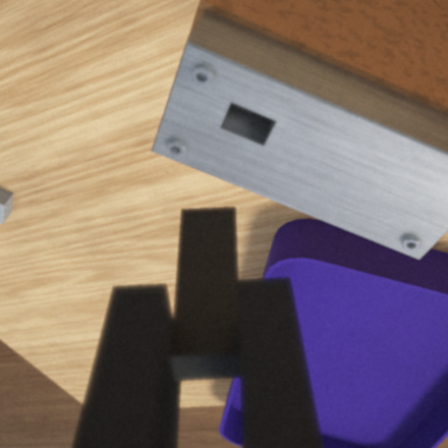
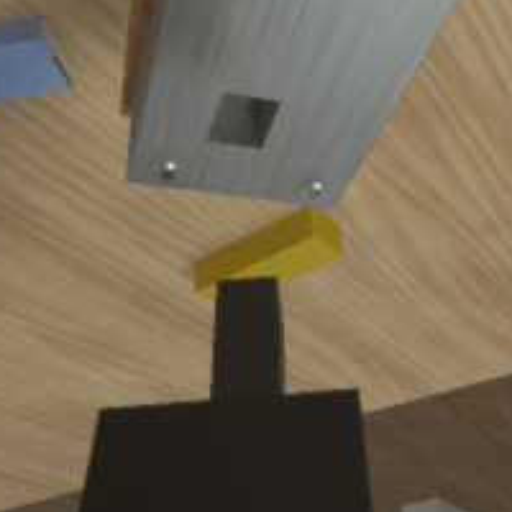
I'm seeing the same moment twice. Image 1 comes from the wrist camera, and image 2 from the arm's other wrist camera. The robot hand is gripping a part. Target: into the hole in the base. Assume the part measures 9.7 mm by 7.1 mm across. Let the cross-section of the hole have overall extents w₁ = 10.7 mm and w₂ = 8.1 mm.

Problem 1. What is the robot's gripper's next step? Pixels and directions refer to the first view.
Swing the part's back end 14° to the left and 4° further from the camera, pivoting on its tip. Twist it 20° clockwise, as seen from its back end. Move the part 0.9 mm to the right and 0.8 mm nearer to the camera. Then push it straight in.
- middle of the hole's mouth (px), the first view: (247, 124)
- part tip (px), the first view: (209, 221)
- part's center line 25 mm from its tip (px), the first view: (207, 350)
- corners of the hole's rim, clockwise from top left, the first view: (231, 102), (276, 121), (263, 146), (219, 127)
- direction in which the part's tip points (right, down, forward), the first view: [-0.06, -0.64, 0.77]
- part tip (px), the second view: (251, 305)
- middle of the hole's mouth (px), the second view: (243, 121)
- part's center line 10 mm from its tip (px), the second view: (250, 373)
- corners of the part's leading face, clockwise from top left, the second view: (216, 280), (277, 275), (284, 329), (226, 333)
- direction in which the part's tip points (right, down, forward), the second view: [-0.06, -0.64, 0.77]
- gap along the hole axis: 27.9 mm
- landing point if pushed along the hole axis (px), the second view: (248, 126)
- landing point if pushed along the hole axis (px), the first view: (242, 125)
